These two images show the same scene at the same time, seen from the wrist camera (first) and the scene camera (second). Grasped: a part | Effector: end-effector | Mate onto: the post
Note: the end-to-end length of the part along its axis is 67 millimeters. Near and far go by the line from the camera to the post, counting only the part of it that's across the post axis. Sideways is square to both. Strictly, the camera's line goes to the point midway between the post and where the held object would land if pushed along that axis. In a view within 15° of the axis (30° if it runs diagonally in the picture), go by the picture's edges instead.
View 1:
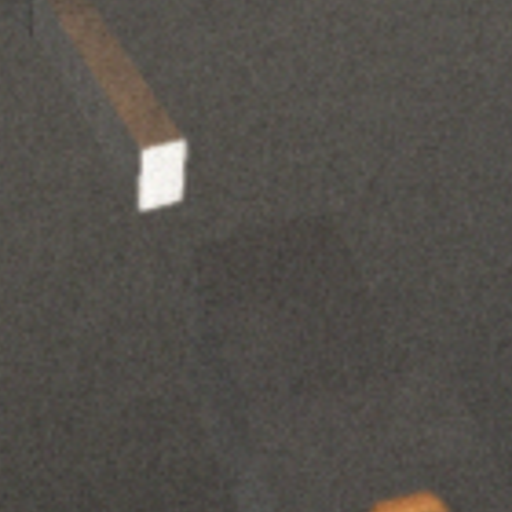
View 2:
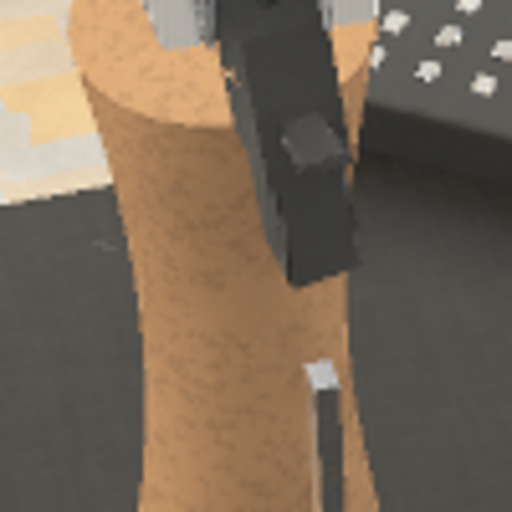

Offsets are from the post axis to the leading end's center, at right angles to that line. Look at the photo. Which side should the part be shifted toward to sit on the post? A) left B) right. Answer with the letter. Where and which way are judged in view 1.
A

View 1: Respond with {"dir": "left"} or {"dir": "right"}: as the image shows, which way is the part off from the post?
{"dir": "right"}

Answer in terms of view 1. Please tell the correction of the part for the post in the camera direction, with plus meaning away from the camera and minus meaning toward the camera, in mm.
+1.4 mm

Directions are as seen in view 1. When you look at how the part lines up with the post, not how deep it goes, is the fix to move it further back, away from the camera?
Yes

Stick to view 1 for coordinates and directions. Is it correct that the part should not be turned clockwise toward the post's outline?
No

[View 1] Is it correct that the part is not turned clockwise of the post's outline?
Yes

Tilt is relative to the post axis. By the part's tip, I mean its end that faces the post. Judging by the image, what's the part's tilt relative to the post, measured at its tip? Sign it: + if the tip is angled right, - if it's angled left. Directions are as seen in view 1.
5°

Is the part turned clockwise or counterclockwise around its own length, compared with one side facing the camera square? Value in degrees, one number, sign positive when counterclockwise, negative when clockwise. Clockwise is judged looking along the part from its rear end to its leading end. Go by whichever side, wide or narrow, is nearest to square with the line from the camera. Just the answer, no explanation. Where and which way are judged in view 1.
-19
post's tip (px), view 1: [162, 175]
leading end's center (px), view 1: [256, 301]
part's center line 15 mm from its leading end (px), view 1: [302, 407]
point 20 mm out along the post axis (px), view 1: [229, 280]
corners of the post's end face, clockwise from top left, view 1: [142, 151], [184, 139], [181, 199], [140, 210]
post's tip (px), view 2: [322, 375]
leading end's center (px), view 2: [313, 250]
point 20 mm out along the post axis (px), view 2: [317, 286]
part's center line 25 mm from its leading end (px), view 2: [291, 137]
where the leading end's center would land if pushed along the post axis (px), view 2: [319, 368]
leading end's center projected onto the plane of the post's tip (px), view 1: [163, 159]
